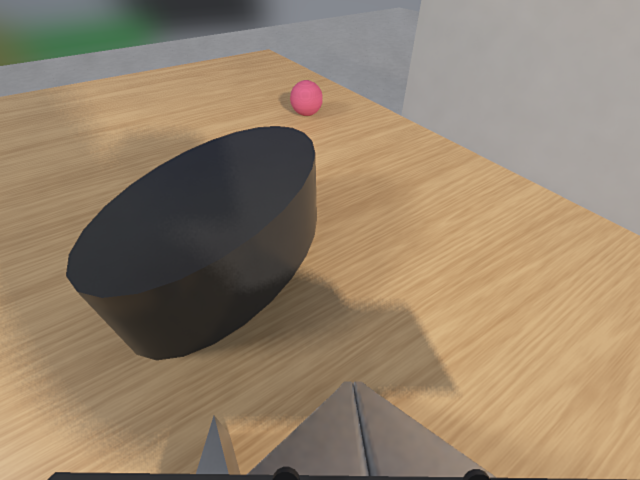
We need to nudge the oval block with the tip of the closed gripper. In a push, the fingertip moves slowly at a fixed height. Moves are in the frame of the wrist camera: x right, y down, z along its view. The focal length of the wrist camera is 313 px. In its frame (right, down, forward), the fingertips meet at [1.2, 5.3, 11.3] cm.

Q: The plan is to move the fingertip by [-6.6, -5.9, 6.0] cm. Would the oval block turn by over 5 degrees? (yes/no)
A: no
